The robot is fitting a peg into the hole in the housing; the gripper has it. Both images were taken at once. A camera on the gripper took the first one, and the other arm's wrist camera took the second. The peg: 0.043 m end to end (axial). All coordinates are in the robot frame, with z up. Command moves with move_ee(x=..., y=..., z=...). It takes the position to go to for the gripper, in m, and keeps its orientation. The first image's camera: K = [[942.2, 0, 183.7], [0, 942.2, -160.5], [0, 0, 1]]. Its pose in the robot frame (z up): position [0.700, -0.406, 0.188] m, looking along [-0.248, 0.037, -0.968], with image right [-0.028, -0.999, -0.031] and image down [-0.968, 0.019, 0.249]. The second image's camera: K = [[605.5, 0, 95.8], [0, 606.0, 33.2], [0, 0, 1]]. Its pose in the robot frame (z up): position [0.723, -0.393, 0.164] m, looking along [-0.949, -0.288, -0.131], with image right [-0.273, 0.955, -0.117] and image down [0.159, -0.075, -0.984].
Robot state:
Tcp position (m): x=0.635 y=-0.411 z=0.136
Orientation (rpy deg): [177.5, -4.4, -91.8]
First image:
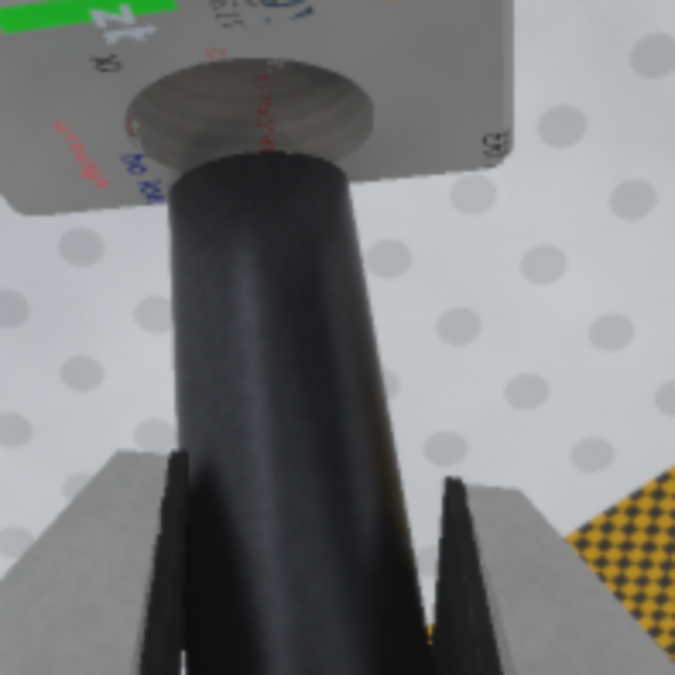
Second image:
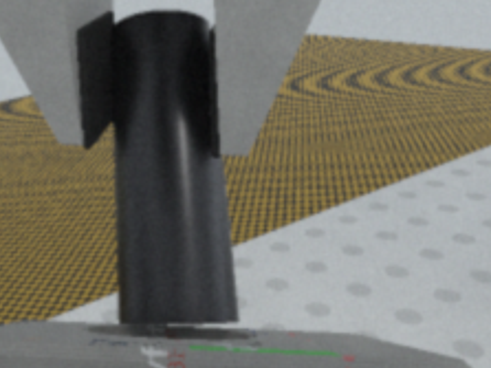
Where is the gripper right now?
x=0.635 y=-0.411 z=0.136

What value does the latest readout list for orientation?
[177.5, -4.4, -91.8]
